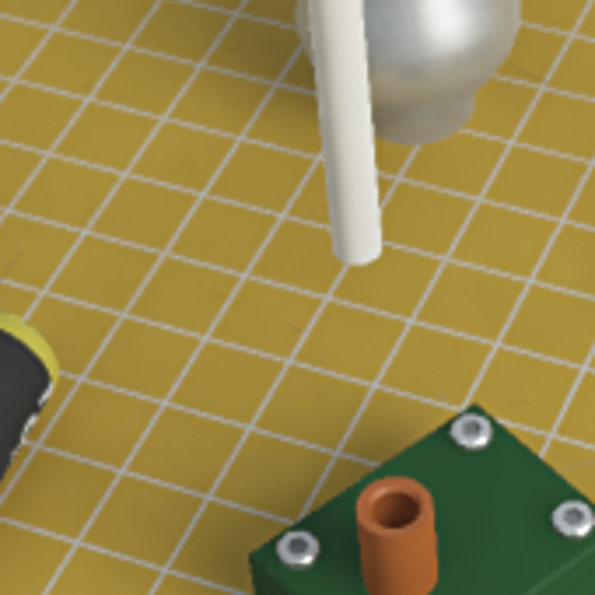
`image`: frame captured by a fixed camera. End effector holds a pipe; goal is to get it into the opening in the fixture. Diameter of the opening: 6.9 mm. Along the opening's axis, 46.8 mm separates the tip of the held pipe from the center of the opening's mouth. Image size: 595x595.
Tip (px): (357, 247)
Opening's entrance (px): (394, 507)
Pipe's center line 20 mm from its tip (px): (347, 138)
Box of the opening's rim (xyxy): [370, 488, 418, 525]
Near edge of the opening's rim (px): (396, 525)
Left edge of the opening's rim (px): (370, 509)
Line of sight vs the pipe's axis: 45 degrees
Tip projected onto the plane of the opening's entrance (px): (378, 470)
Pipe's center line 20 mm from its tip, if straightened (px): (347, 138)

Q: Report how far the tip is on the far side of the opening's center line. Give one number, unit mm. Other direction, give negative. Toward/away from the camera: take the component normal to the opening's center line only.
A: 7.2

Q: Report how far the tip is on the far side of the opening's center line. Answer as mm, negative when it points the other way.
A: 7.2

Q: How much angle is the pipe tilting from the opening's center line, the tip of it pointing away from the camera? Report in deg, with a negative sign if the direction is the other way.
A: 0

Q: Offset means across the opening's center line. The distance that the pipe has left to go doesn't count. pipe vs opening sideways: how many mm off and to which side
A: 1.9 mm, left

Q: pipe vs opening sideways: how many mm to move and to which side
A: 1.9 mm, right
